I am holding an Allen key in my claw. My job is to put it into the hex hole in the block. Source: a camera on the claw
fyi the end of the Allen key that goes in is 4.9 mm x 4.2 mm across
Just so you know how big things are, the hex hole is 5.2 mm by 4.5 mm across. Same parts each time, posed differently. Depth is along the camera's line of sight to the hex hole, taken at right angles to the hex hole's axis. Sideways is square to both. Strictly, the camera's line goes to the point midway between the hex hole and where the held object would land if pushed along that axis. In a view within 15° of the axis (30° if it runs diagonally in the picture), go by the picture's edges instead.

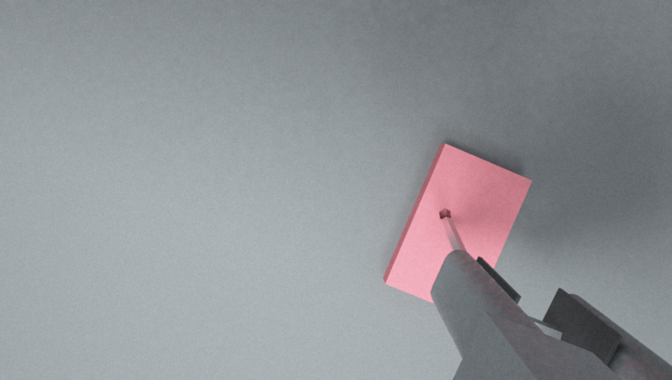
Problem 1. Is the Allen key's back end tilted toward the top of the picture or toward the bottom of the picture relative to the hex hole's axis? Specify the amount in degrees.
down, 15 degrees

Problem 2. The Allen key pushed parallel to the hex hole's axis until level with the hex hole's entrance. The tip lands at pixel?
(444, 221)

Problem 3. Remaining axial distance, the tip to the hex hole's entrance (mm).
2.6 mm

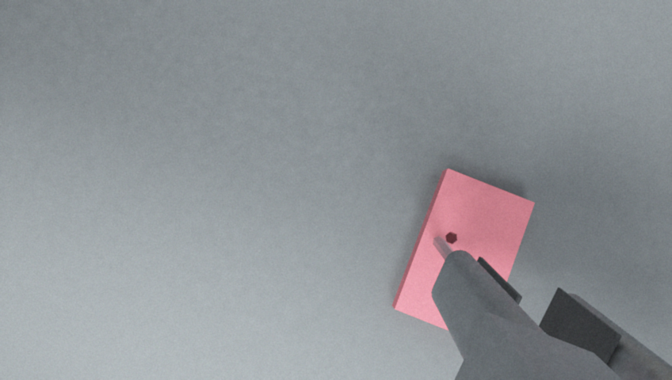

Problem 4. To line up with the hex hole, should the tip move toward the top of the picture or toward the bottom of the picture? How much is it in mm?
up, 1.5 mm

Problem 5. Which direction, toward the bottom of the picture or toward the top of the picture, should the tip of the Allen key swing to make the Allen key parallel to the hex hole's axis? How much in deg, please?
down, 14 degrees

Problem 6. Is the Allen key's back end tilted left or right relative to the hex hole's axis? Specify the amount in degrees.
left, 1 degree

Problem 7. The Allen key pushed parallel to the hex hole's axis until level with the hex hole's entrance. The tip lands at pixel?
(436, 241)

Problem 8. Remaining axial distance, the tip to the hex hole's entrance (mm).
2.4 mm

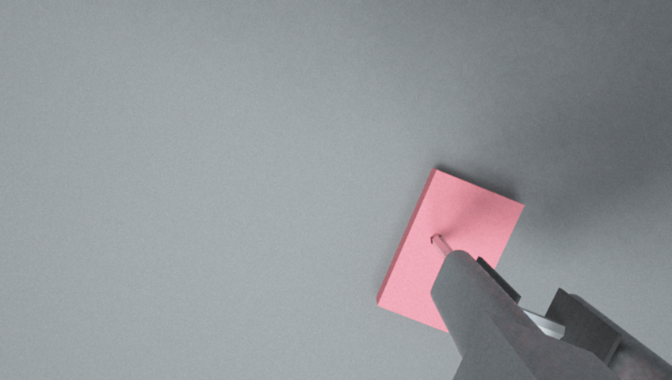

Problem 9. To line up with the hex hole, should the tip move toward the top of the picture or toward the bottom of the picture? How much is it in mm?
0.0 mm

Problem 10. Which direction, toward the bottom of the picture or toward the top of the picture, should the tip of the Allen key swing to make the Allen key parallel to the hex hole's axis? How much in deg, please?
0 degrees

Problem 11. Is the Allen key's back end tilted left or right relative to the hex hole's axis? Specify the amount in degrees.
0 degrees

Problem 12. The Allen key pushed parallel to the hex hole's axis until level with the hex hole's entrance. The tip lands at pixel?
(436, 239)

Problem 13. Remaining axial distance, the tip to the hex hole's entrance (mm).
2.5 mm
